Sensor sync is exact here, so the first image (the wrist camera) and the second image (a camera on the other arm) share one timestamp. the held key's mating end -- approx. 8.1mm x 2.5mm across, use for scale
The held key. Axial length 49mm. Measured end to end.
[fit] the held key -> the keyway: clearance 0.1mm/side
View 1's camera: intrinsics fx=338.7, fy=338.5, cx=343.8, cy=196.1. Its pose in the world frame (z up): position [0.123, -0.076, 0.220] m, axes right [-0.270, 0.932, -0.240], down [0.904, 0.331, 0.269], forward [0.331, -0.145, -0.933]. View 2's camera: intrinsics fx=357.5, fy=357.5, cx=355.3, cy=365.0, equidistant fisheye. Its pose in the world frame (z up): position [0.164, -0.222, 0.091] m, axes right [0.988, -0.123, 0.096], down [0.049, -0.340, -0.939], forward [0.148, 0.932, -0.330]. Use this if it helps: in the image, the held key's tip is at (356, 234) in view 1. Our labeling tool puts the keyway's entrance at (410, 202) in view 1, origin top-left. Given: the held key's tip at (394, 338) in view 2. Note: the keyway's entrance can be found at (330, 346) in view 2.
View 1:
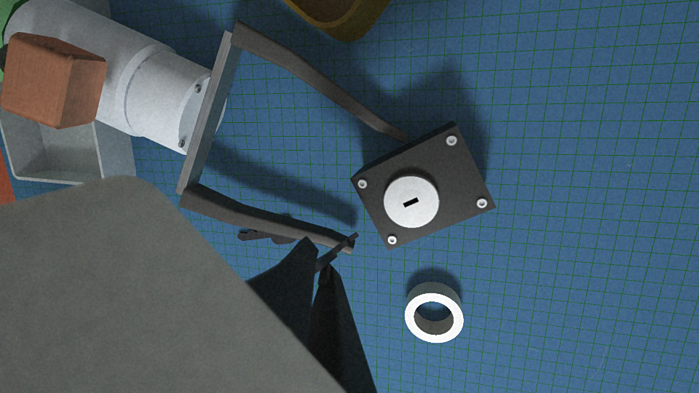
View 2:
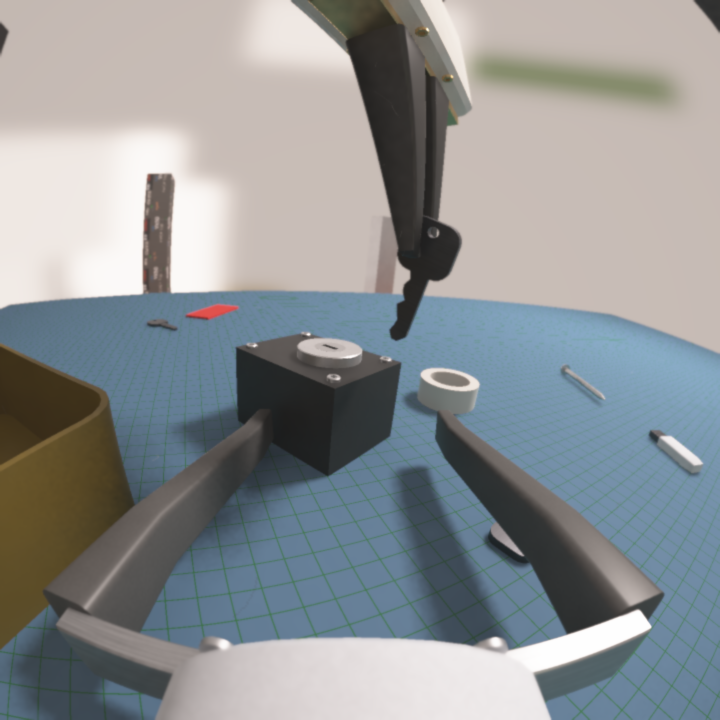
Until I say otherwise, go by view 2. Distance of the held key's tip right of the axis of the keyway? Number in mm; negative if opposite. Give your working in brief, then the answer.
Tip at (394, 338), keyway at (330, 346)
Gap along the axis ≈ 11.4 mm
Pushed straight in, it lands at (391, 365)
Its miss has a component of 62.7 px right
Scale that way ≈ 2.35 px/mm
Offset = 62.7 / 2.35 = 26.7 mm
Final answer: 26.7
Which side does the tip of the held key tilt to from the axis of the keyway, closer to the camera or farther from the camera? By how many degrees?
15 deg farther
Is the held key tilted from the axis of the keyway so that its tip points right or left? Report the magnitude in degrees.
11 deg left
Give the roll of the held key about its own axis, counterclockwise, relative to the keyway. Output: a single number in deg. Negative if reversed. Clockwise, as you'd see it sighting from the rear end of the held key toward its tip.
9
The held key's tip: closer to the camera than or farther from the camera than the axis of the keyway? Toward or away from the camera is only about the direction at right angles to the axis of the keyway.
Closer
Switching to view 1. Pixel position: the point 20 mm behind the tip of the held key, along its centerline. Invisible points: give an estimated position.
(335, 250)
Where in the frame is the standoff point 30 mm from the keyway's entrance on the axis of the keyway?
(407, 221)
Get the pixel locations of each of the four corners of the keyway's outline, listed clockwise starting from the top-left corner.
(402, 203), (416, 197), (419, 201), (404, 207)
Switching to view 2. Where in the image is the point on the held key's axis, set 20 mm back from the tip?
(411, 294)
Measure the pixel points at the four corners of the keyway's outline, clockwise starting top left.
(321, 345), (325, 344), (339, 348), (335, 349)
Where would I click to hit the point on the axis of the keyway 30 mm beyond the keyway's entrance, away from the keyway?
(335, 280)
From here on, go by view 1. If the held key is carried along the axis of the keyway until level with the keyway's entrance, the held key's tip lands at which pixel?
(360, 227)
